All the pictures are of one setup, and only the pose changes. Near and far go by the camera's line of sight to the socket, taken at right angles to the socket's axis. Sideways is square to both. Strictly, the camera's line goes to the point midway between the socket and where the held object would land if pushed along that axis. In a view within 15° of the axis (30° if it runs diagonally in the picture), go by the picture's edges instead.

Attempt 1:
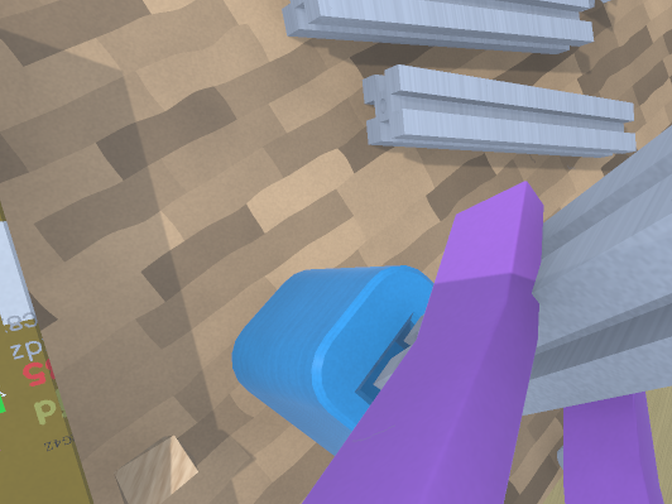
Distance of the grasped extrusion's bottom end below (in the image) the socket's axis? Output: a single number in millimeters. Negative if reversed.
-2

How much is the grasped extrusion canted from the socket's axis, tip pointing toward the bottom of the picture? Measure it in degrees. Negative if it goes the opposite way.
10
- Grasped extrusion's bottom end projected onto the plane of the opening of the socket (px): (420, 371)

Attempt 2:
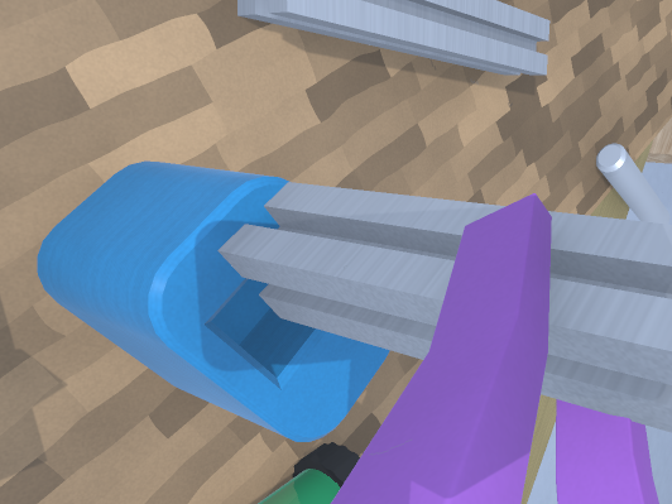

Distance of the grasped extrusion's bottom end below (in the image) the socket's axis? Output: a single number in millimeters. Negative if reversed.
-13

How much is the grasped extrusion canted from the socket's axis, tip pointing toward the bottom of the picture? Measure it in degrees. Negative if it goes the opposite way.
1
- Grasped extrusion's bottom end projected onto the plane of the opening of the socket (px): (283, 250)

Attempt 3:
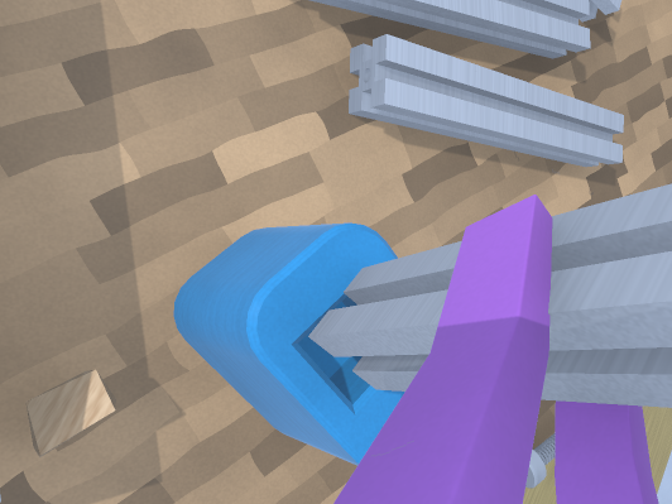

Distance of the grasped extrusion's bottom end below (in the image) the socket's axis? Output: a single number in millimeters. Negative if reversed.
-4

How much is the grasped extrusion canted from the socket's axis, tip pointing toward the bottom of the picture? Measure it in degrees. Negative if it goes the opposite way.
6
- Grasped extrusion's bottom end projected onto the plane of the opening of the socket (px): (358, 327)

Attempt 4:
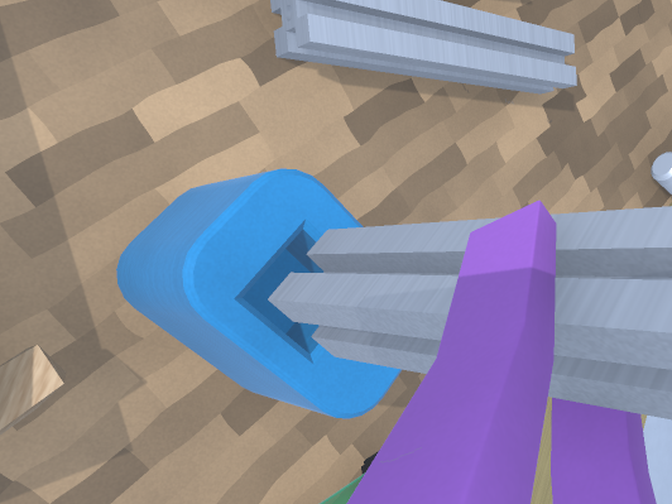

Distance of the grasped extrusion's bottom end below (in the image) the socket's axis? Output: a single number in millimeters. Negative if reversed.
0

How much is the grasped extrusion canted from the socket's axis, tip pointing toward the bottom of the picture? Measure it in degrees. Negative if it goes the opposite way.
0
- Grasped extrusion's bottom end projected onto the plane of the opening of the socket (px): (310, 292)

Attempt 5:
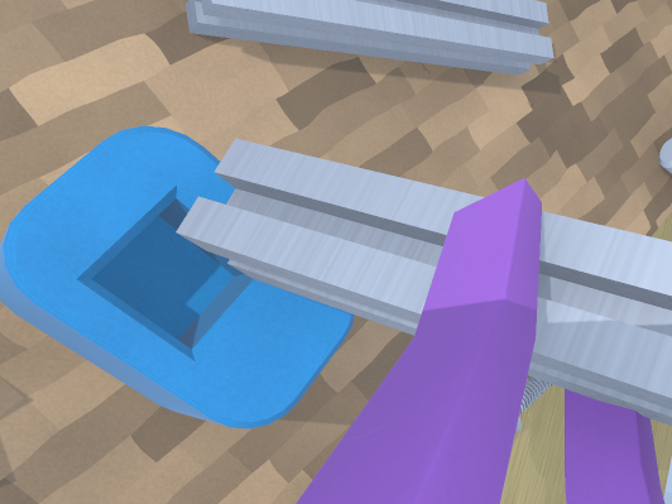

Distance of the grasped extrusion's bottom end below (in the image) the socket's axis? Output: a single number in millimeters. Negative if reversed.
-6

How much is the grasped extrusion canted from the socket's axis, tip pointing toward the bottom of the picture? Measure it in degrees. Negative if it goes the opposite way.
-27
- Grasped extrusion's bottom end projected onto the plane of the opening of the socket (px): (231, 218)

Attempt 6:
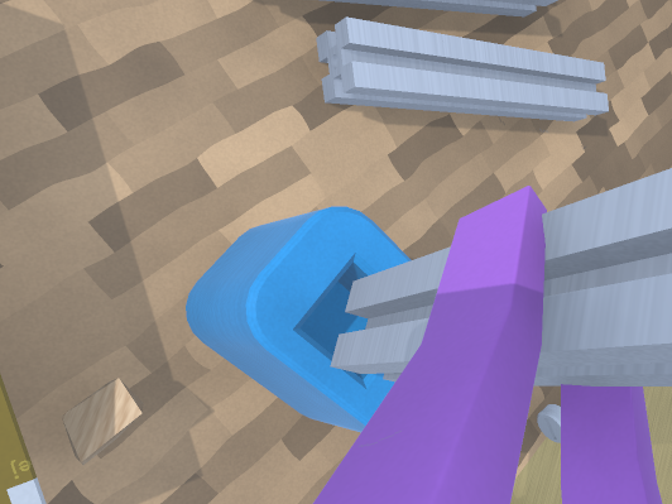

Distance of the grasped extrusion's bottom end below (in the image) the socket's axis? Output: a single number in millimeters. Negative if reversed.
3

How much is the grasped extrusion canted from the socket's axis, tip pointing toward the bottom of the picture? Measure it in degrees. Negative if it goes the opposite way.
5
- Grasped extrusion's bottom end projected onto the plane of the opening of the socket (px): (362, 333)

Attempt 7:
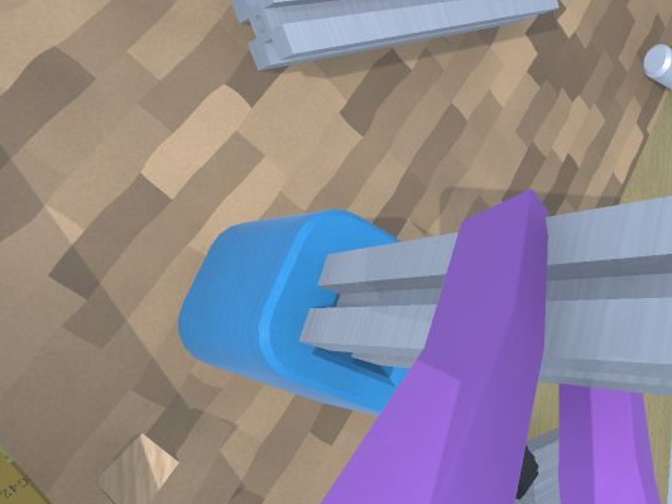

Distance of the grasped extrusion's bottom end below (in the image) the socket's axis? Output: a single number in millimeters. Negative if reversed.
-3

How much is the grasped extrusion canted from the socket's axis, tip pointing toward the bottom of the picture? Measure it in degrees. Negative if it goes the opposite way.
2
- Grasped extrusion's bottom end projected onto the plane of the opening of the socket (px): (350, 311)

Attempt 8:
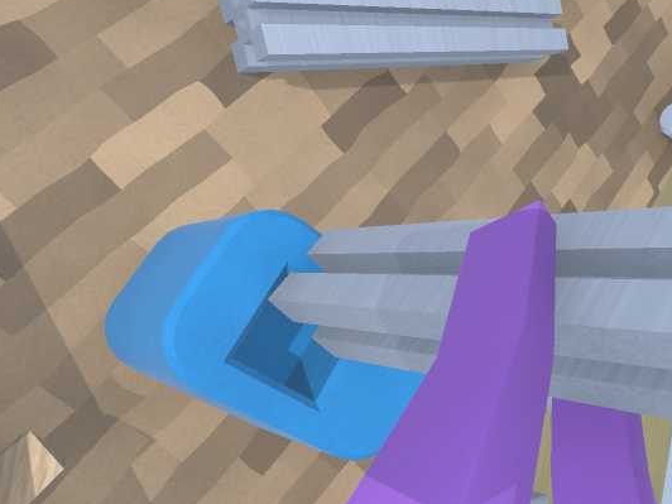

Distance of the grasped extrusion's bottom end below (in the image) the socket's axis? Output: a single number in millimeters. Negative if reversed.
-10

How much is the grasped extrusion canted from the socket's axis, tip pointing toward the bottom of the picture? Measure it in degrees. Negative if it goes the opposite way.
-1
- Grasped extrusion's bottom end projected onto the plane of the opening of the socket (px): (329, 293)
